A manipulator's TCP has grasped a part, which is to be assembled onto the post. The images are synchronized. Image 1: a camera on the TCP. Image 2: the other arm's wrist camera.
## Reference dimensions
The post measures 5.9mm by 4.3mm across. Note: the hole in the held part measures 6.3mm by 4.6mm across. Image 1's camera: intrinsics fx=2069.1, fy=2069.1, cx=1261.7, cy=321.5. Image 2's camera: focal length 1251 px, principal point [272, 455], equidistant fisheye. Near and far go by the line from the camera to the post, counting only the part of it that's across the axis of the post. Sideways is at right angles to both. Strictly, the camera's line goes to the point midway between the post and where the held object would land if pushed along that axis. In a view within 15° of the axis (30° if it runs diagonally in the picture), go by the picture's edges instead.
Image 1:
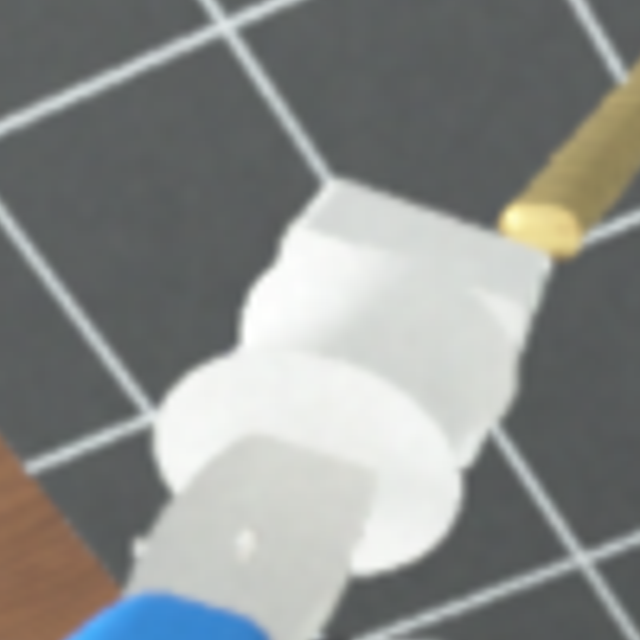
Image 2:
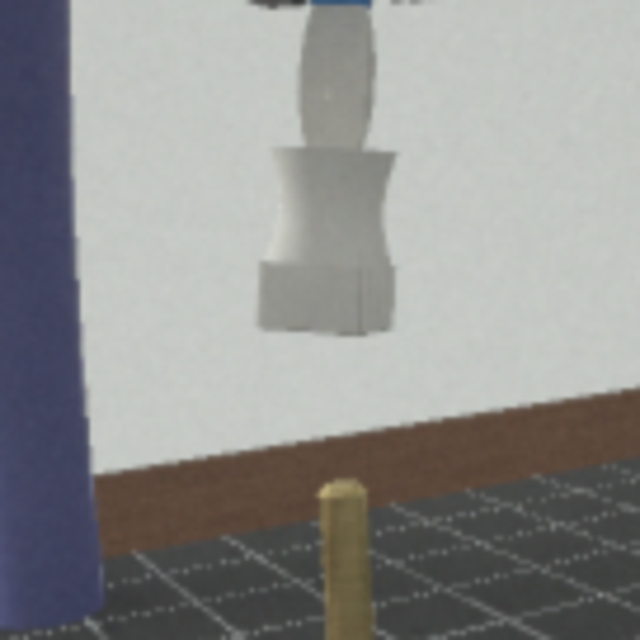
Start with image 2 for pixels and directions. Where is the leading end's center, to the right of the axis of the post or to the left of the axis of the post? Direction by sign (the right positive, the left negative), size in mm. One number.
-1
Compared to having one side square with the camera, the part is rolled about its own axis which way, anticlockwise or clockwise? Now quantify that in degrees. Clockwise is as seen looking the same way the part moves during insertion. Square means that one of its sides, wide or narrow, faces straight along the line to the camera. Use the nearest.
22.1° clockwise
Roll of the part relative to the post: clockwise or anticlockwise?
clockwise
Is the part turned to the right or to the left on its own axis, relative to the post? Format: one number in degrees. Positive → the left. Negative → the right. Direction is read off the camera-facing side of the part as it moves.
27.5
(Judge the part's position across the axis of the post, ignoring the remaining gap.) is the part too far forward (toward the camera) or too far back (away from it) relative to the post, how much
too far back, 4 mm
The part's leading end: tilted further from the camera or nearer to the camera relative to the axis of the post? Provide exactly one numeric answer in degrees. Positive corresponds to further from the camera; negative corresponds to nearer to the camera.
-0.6
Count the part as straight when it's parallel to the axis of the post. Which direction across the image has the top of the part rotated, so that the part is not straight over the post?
Right
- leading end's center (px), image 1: [418, 295]
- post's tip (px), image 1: [535, 238]
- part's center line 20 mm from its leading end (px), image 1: [320, 449]
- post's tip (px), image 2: [342, 483]
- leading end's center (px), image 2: [325, 328]
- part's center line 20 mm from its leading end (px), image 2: [333, 164]
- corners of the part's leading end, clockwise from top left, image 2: [253, 327], [293, 320], [395, 329], [360, 337]
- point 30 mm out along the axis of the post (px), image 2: [326, 235]
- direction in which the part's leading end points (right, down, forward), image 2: [-0.04, 0.98, 0.21]
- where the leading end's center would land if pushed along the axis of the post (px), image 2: [334, 476]
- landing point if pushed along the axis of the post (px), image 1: [517, 185]
